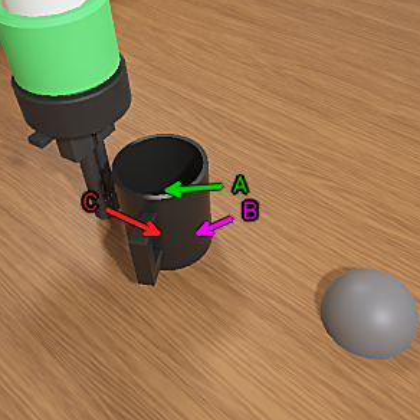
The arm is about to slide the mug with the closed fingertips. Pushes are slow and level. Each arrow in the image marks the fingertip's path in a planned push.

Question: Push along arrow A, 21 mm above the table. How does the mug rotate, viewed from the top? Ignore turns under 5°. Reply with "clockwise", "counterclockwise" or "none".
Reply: counterclockwise

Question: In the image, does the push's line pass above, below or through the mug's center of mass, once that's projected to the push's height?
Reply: Above it

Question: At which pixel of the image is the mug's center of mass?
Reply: (164, 213)

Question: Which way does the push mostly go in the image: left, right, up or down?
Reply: left

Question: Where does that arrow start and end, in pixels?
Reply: From (220, 186) to (167, 190)
